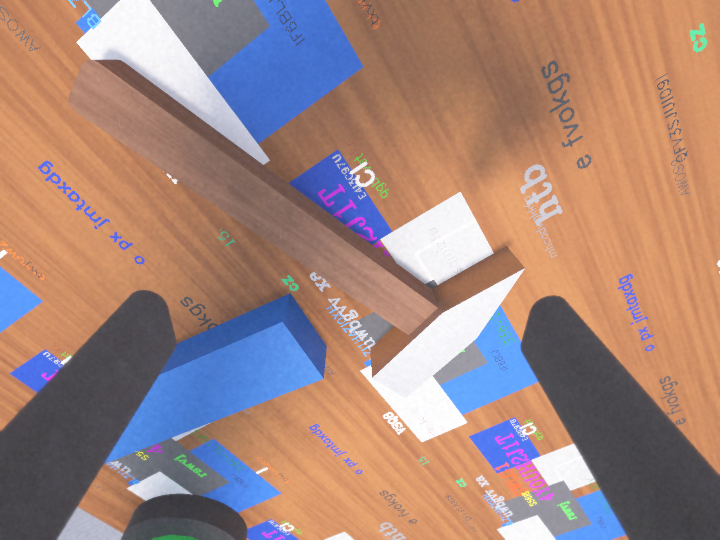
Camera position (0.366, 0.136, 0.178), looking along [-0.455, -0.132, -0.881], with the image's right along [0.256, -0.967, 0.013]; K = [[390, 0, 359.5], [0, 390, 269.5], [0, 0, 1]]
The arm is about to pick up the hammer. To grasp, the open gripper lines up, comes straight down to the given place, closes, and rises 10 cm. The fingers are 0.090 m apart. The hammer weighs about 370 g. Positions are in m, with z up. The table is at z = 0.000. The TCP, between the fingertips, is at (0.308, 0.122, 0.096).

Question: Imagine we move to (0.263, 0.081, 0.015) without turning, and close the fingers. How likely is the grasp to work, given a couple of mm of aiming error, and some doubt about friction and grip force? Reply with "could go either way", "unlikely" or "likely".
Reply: could go either way
